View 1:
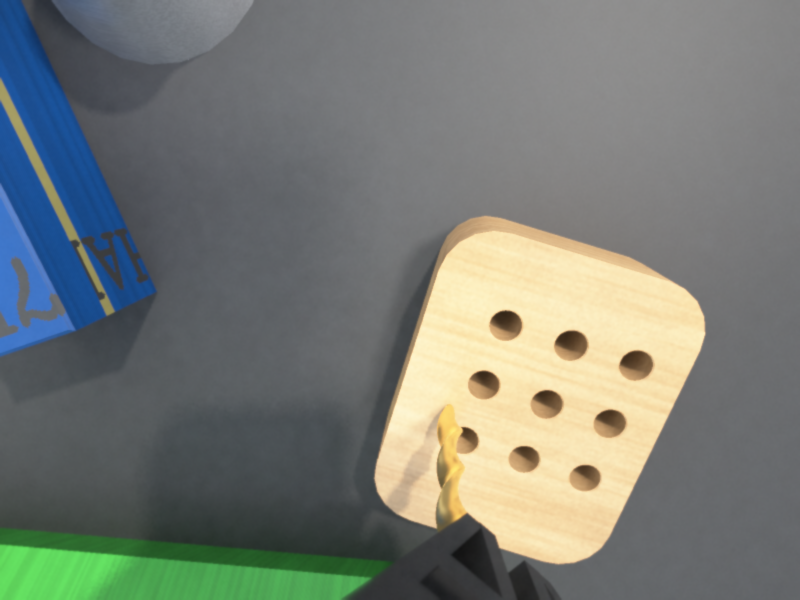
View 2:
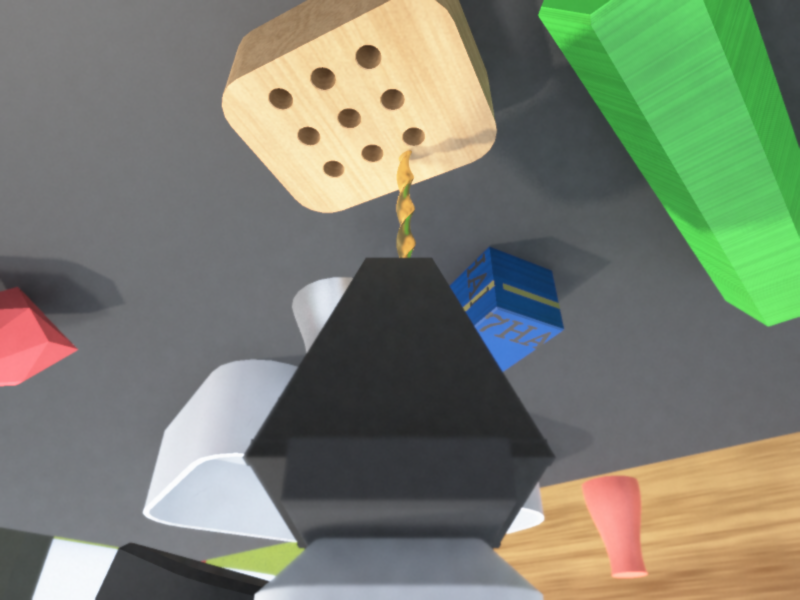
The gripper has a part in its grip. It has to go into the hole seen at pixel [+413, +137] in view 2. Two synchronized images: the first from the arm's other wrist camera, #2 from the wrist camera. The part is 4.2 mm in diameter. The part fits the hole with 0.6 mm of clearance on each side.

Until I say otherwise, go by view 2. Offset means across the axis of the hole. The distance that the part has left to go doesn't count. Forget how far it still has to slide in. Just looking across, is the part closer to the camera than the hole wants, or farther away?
farther away
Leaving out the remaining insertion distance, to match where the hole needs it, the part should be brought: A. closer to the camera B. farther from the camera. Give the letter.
A
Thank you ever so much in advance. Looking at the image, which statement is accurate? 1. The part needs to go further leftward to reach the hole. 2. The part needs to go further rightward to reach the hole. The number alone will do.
2
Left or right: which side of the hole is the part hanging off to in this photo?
left
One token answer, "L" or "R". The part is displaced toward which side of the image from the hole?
L
